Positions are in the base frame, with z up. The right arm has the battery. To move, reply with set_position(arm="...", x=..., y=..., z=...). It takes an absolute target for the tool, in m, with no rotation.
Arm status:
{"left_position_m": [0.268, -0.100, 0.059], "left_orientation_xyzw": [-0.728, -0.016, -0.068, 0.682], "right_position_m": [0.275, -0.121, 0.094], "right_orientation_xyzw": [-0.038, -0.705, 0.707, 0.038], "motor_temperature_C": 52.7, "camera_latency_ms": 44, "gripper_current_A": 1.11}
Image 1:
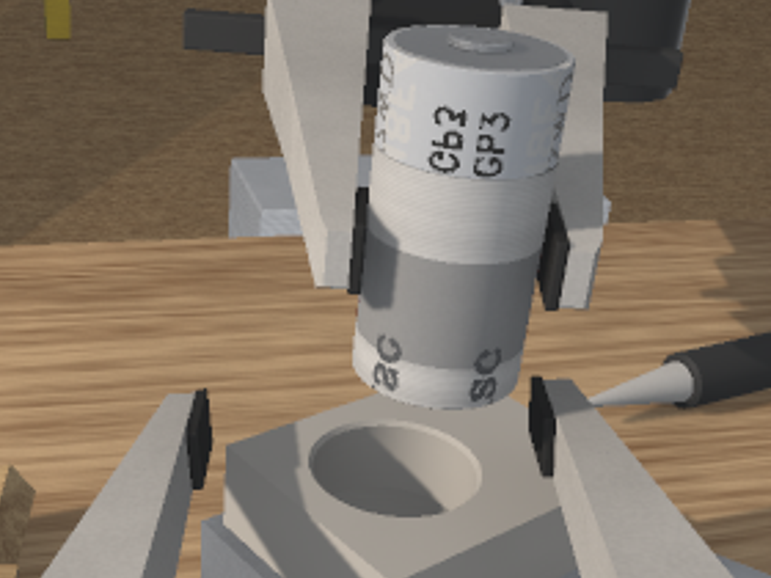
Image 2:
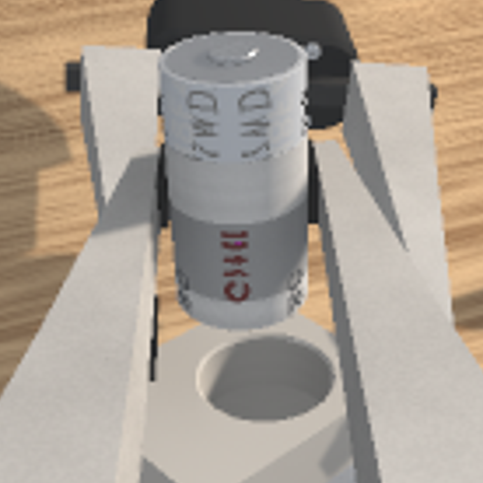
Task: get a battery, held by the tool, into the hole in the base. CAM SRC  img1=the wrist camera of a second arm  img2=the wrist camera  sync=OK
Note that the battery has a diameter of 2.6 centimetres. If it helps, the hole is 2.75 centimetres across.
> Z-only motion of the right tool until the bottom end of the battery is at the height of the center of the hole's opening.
set_position(arm="right", x=0.275, y=-0.121, z=0.074)
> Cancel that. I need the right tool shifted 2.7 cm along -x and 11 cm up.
set_position(arm="right", x=0.248, y=-0.121, z=0.204)
